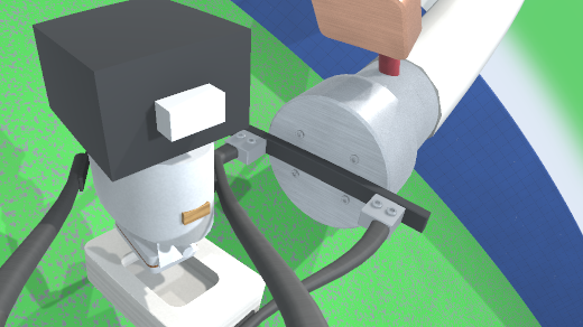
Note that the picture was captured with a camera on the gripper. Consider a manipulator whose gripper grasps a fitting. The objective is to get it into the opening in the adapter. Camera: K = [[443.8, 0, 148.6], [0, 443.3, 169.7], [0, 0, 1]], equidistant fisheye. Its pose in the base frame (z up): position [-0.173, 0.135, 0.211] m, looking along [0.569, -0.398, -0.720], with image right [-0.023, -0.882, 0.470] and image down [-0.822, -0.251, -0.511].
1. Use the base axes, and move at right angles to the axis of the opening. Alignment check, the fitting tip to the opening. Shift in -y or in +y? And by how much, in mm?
-y, 3.3 mm
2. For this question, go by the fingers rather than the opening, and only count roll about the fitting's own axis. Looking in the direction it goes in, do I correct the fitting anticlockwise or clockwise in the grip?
clockwise
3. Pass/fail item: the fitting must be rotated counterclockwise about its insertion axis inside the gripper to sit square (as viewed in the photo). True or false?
False
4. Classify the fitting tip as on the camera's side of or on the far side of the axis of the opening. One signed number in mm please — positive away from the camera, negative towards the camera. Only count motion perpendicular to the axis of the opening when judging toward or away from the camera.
+6.3
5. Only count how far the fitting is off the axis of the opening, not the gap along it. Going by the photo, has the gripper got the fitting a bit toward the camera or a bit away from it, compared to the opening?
A bit away from the camera, 6.3 mm.
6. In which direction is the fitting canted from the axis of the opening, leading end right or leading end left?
right
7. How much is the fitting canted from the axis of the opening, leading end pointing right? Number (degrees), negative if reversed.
+5
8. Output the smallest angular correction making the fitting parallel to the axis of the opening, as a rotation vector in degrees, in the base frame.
[5, 3, -4]
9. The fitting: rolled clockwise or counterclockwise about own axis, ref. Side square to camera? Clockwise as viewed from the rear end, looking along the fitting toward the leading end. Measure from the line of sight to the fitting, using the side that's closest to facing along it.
counterclockwise
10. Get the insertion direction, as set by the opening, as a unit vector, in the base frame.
[-0.40, -0.42, -0.81]
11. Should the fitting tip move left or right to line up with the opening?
right
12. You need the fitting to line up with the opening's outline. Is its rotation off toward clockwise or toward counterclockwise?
It's off toward clockwise.
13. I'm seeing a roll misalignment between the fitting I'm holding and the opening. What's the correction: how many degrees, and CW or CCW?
11° CCW
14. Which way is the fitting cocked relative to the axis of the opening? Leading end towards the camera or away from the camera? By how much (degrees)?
away, 5°
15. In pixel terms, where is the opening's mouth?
(169, 269)
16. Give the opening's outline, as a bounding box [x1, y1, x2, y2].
[116, 234, 224, 311]
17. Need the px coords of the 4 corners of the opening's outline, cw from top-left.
(116, 259), (163, 234), (224, 278), (176, 311)
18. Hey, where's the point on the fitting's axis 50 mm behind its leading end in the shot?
(142, 125)
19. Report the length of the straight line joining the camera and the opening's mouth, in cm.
16.7 cm
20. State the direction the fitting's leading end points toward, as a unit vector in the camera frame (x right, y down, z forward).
[0.09, 0.81, 0.59]
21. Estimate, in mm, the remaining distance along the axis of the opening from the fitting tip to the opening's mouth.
8.2 mm
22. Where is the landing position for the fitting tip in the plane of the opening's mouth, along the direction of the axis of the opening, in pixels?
(155, 257)
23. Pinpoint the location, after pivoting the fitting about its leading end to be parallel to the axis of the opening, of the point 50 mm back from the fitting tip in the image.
(157, 118)
